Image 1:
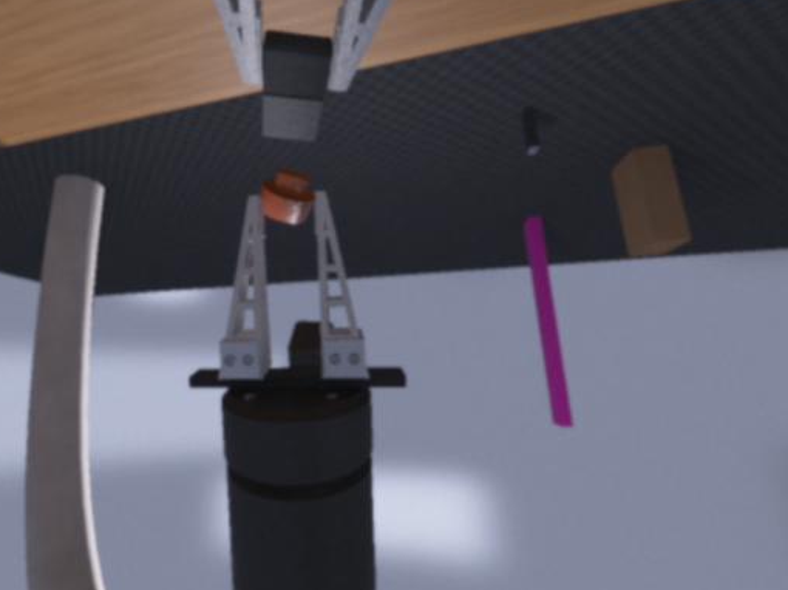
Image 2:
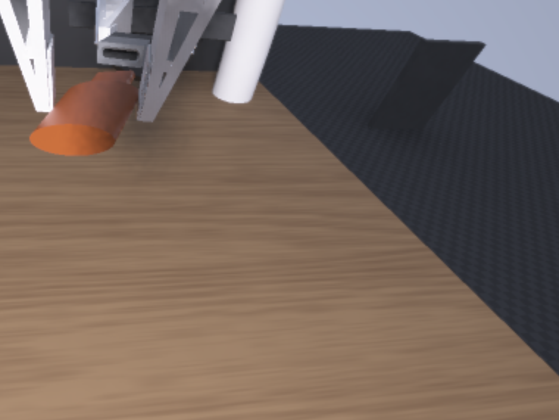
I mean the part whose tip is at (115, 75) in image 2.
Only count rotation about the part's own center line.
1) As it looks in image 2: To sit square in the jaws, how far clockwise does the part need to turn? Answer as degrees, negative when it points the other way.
14
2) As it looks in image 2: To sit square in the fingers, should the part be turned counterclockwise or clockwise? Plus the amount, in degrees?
14° clockwise
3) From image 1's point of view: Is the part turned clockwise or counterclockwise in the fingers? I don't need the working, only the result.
Clockwise
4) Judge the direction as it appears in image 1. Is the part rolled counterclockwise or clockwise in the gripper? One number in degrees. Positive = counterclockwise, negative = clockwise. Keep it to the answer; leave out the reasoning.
-14
